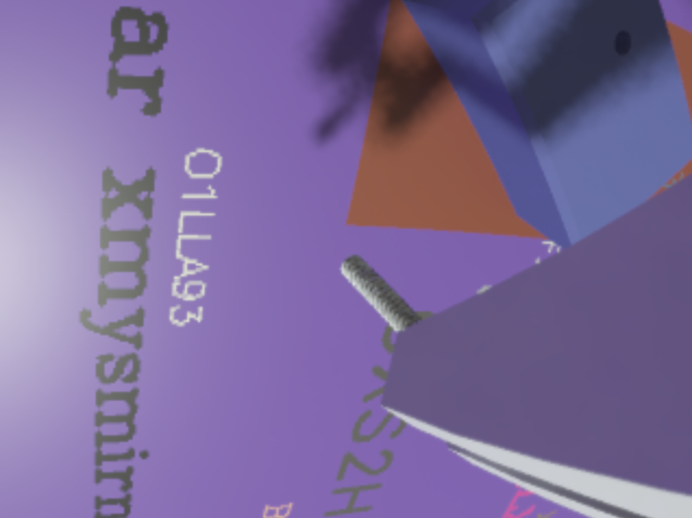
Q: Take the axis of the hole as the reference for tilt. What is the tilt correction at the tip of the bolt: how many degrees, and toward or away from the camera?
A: 10° away from the camera
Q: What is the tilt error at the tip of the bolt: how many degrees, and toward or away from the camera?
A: 10° toward the camera
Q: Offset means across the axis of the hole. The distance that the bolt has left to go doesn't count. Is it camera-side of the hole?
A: Yes.
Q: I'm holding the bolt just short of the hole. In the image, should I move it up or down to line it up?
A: up
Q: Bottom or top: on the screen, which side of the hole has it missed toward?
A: bottom
